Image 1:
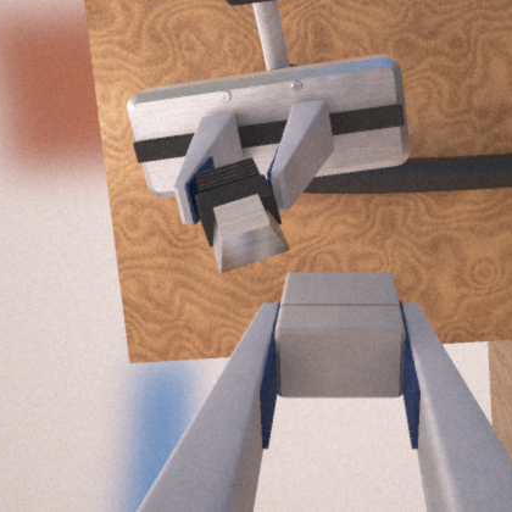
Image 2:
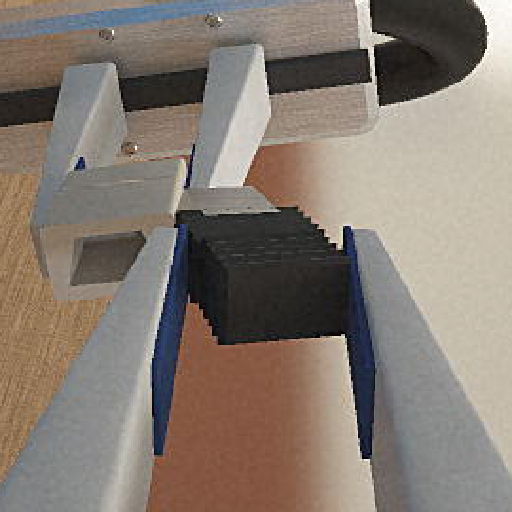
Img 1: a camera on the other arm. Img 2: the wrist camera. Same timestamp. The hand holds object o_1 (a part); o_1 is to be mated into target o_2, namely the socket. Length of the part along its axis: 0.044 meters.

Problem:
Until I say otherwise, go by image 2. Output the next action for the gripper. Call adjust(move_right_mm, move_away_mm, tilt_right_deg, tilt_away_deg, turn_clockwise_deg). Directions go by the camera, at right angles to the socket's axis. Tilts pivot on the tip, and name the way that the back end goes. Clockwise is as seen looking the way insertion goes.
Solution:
adjust(-18.1, 19.9, -14, 15, -12)
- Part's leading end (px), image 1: (251, 247)
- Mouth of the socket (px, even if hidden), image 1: (340, 303)
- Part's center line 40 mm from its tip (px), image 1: (229, 184)
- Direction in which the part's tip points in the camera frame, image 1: [0.31, 0.42, -0.85]
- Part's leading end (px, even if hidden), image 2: (216, 213)
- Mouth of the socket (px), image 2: (113, 258)
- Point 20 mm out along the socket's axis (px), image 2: (94, 317)
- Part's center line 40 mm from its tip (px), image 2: (280, 292)
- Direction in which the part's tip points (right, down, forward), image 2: [-0.29, -0.10, 0.95]
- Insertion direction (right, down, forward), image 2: [0.01, -0.30, 0.95]
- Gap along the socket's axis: 8.5 mm
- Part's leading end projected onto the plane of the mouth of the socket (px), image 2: (219, 192)
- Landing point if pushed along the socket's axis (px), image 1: (246, 260)
